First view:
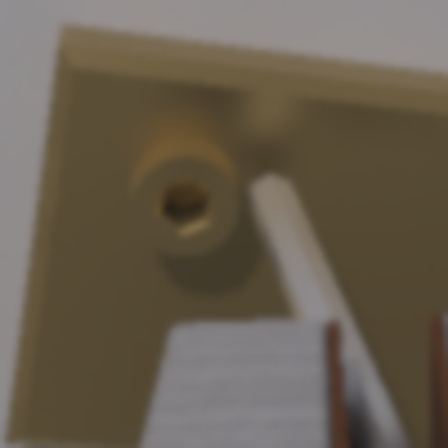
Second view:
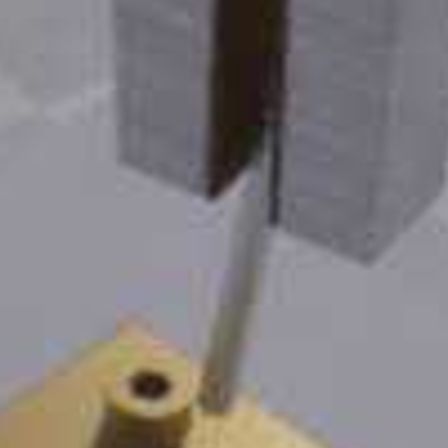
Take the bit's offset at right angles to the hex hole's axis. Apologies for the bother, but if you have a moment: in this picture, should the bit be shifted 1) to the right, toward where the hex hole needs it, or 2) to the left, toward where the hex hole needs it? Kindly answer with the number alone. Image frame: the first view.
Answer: 2

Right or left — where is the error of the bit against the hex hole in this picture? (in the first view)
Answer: Right

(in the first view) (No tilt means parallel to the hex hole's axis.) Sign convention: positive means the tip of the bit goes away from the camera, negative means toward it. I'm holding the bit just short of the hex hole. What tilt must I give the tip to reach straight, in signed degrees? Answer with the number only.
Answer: 3

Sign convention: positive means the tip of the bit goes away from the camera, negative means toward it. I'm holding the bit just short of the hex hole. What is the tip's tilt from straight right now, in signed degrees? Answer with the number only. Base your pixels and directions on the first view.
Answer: -3

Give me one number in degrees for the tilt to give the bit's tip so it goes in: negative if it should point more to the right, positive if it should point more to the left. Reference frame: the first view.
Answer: -7°

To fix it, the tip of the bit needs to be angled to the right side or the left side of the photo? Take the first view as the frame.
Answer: It needs to be angled to the right side.

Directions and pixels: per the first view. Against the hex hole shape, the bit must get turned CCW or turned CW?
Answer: CW

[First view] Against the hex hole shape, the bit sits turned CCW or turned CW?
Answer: CCW
